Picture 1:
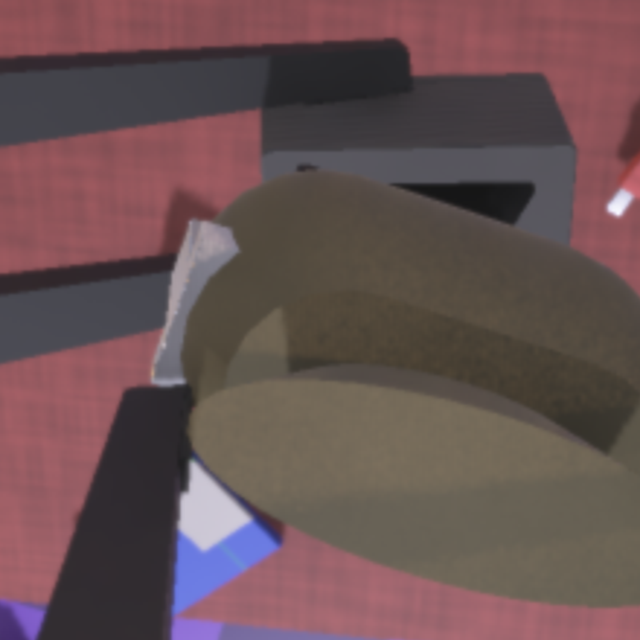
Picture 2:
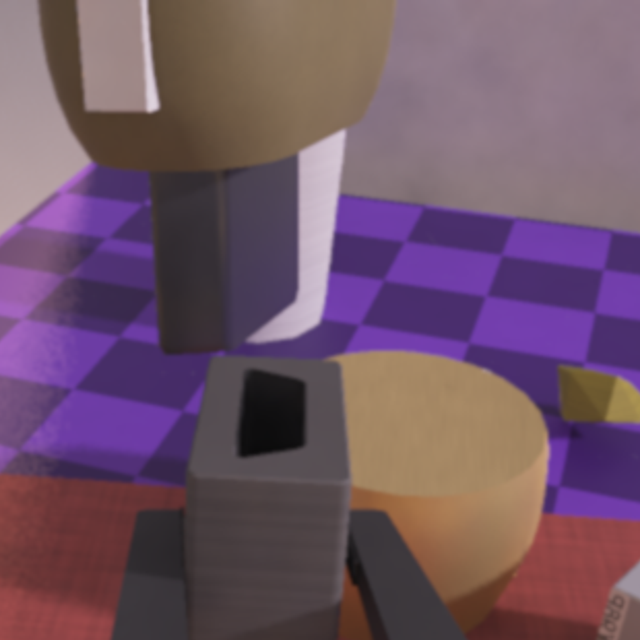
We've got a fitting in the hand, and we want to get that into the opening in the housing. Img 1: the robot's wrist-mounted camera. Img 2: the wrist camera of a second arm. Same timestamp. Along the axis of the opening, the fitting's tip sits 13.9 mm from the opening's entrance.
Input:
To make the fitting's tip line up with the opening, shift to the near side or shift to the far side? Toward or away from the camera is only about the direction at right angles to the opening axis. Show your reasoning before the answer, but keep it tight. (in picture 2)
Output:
Picture 2: tip at (239, 321), opening at (272, 410)
Picture 1: tip at (399, 224), opening at (418, 214)
Let g be the gap along the axis, d the offset away from picture 2's camera, and s the offset to the right in picture 2
s ≈ -5.1 mm
In picture 2 it looks 11.5 mm out along the axis: 0.93 g + 0.38 d + 0.01 s = 11.5
In picture 1 it looks -2.6 mm across the axis (right is positive): 0.98 d - 0.18 s = -2.6
Solving: g = 13.9 mm, d = -3.6 mm
Answer: far side
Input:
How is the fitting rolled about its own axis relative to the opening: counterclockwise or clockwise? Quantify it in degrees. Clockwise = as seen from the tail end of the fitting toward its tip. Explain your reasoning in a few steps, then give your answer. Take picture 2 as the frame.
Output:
Across its tip, its midline runs from (212, 319) to (266, 324)
Matched to the opening, that would run from (209, 322) to (269, 321)
So it's rolled about 21° clockwise
Answer: clockwise, 21°
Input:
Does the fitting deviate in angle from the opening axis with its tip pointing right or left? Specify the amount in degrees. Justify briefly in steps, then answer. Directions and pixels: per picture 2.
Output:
Tip at (239, 321)
30 mm back along its center line: (233, 83)
If it were straight, that would be at (248, 83)
The difference has a component of 15.0 px left
At about 8.27 px/mm, that's 15.0 / 8.27 = 1.8 mm
Its tail end leans asin(1.8 / 30) = 3° that way, so its tip points right
Answer: right, 3°
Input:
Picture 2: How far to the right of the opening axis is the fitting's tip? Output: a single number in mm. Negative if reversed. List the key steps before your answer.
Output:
Tip at (239, 321), opening at (272, 410)
Gap along the axis ≈ 13.9 mm
Pushed straight in, it lands at (235, 418)
Its miss has a component of 36.5 px left
Scale that way ≈ 7.22 px/mm
Offset = 36.5 / 7.22 = 5.1 mm
Answer: -5.1
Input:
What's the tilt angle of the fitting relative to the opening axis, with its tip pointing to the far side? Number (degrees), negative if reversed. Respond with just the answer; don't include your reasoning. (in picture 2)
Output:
0
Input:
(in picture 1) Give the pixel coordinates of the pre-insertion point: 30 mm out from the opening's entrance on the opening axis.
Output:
(437, 314)
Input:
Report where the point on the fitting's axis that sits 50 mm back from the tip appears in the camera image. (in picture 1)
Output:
(438, 400)
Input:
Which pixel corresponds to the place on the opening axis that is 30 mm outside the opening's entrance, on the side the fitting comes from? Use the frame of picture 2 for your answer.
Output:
(283, 194)
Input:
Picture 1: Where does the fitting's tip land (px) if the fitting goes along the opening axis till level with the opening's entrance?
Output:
(392, 182)
